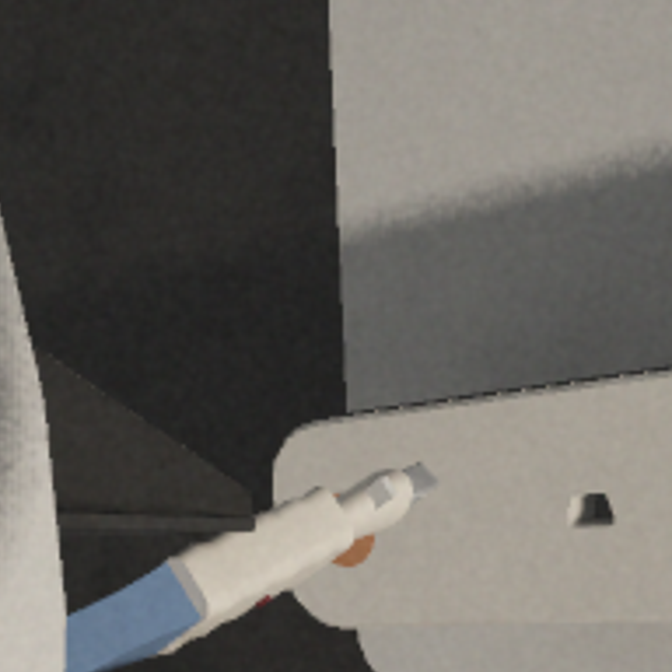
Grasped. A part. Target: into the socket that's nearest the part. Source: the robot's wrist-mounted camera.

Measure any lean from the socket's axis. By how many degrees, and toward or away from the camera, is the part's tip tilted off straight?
4.7 degrees, toward the camera.

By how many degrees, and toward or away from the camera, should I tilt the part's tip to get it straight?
4.7 degrees, away from the camera.

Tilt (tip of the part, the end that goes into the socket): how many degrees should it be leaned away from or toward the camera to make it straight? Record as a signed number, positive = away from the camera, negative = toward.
4.7°

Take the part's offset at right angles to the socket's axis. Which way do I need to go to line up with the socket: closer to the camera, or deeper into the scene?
Closer to the camera.

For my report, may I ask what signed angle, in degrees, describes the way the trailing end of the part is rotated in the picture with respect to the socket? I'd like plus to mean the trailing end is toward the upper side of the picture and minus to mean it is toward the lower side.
-8.9°

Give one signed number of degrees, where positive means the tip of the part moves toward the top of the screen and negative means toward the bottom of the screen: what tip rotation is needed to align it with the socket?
-8.9

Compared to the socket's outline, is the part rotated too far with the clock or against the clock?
against

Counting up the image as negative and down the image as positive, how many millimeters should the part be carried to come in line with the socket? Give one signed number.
+7 mm

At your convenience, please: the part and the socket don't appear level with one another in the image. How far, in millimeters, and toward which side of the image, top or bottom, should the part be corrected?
Toward the bottom, 7 mm

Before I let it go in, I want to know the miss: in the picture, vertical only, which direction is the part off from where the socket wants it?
Up
